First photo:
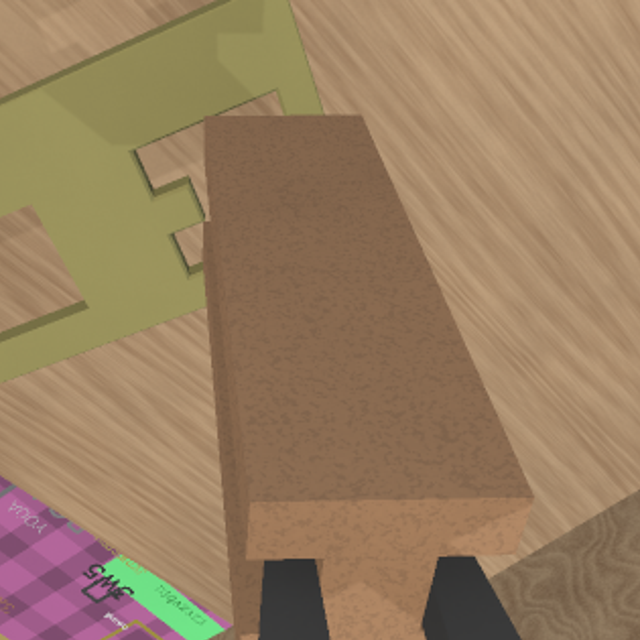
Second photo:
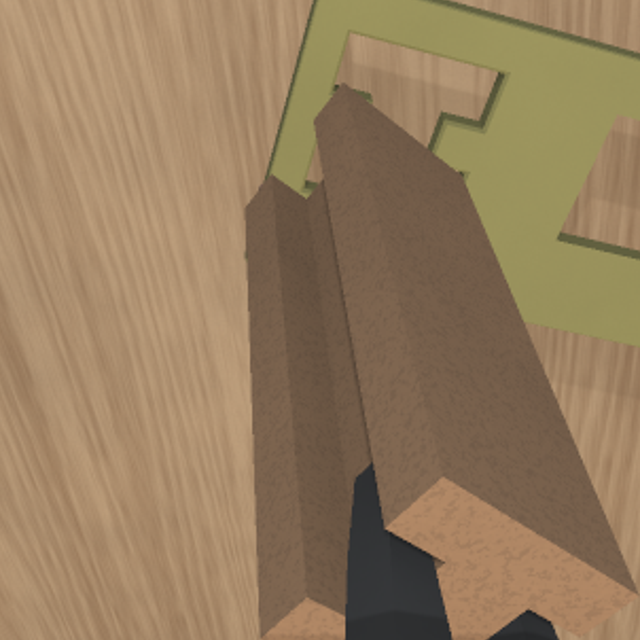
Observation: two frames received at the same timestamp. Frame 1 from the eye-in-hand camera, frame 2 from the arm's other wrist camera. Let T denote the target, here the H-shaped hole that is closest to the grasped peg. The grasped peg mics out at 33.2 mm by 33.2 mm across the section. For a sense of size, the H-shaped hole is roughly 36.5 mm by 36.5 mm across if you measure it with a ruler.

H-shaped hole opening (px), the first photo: [230, 190]
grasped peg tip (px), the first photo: [278, 190]
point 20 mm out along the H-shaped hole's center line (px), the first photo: [235, 227]
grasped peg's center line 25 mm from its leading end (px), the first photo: [290, 243]
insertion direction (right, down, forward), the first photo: [-0.03, -0.66, 0.75]
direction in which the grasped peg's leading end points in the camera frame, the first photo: [-0.03, -0.66, 0.75]
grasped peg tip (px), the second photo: [352, 192]
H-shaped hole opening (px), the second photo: [401, 134]
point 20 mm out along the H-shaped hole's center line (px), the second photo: [413, 170]
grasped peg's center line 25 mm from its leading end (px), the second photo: [365, 247]
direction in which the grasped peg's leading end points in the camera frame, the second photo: [-0.03, -0.66, 0.75]
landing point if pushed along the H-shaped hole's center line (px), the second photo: [342, 148]
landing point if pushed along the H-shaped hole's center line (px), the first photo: [268, 148]

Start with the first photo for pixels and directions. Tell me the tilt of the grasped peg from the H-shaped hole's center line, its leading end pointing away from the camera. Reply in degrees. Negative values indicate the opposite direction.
0.0

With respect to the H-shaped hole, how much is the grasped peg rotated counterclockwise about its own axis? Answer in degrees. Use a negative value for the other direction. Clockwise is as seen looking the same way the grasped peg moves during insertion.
-22.5

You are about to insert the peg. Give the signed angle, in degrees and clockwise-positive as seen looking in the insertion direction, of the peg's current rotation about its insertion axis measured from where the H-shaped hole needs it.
+22.5°

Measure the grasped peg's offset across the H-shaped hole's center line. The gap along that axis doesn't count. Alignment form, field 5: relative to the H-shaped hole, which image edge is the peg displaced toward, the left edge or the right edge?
Right edge

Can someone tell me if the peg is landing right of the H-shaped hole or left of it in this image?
It's landing right of it.

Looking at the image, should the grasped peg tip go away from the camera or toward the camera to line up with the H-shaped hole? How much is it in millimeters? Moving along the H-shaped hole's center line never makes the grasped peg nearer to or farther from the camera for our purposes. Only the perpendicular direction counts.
8.2 mm away

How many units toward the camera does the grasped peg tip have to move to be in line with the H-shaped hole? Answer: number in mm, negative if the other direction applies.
-8.2

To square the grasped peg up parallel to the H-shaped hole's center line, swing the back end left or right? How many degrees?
0.0 deg
